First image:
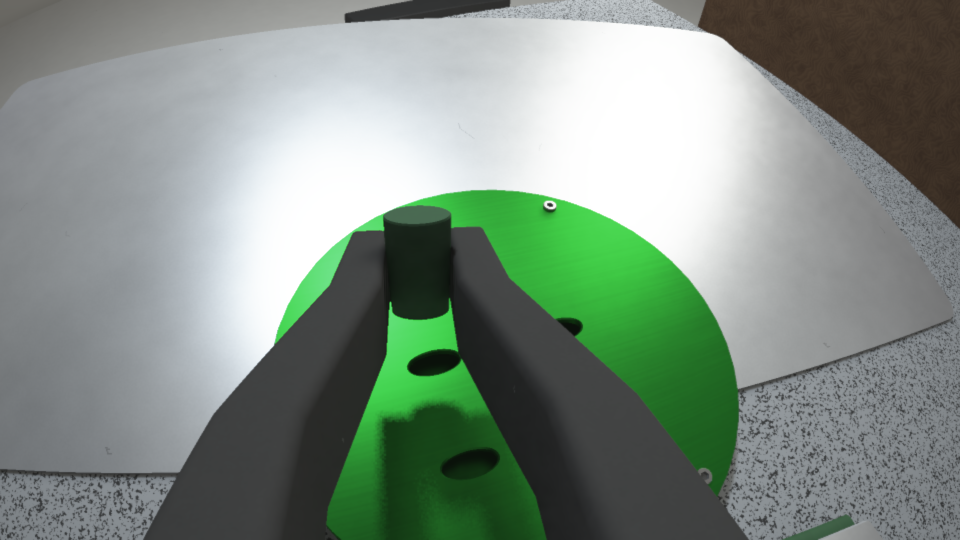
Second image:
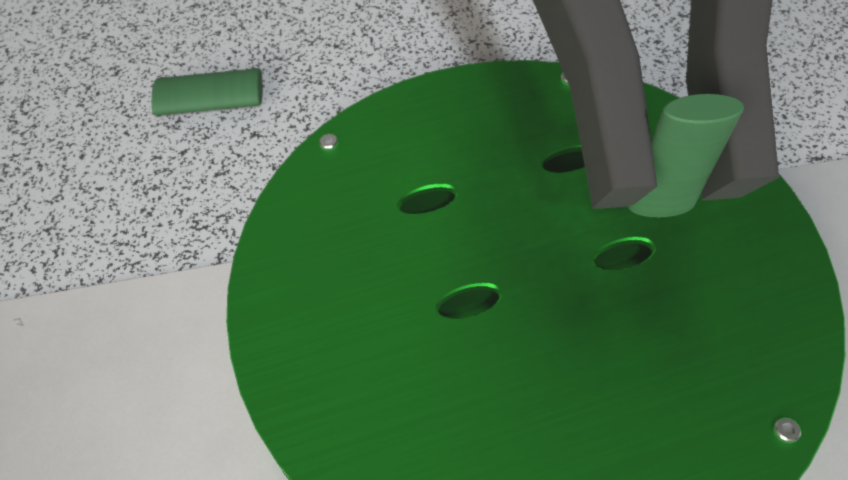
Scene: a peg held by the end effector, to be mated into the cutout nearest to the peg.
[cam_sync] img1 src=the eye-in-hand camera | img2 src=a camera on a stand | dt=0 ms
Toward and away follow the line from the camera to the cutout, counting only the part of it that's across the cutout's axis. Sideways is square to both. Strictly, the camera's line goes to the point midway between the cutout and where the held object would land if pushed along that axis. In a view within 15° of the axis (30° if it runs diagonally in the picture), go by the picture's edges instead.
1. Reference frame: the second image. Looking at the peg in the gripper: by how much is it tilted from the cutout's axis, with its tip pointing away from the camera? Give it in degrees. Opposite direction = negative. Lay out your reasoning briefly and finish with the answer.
Tip at (660, 204)
30 mm back along its center line: (696, 123)
If it were straight, that would be at (691, 117)
The difference has a component of 5.1 px nearer to the camera
At about 3.55 px/mm, that's 5.1 / 3.55 = 1.4 mm
Its tail end leans asin(1.4 / 30) = 3° that way, so its tip points further from the camera
Final answer: 3

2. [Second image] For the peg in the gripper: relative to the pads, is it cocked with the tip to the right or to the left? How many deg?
0 degrees

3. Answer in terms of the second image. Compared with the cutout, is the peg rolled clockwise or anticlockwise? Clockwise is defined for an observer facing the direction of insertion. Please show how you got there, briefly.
Across its tip, its midline runs from (628, 207) to (693, 202)
Matched to the cutout, that would run from (630, 213) to (690, 195)
So it's rolled about 13° clockwise
Final answer: Clockwise

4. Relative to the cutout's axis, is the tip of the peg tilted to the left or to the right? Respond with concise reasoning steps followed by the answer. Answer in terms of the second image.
Tip at (660, 204)
30 mm back along its center line: (696, 123)
If it were straight, that would be at (691, 117)
The difference has a component of 6.9 px to the right
At about 5.1 px/mm, that's 6.9 / 5.1 = 1.4 mm
Its tail end leans asin(1.4 / 30) = 3° that way, so its tip points to the left
Final answer: Left
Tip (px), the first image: (420, 310)
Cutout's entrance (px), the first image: (434, 362)
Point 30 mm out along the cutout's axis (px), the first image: (435, 306)
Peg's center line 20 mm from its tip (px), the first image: (418, 260)
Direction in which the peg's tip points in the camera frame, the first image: [-0.06, 0.69, 0.72]
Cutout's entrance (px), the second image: (623, 253)
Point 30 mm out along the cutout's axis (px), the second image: (645, 183)
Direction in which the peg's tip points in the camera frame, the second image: [0.02, 0.51, 0.86]
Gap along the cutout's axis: 24.7 mm
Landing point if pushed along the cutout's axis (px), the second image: (641, 260)
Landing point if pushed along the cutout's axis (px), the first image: (421, 355)

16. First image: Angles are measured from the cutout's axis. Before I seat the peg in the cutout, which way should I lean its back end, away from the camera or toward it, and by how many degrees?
Toward the camera, by 4 degrees.

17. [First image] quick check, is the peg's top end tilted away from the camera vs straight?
yes
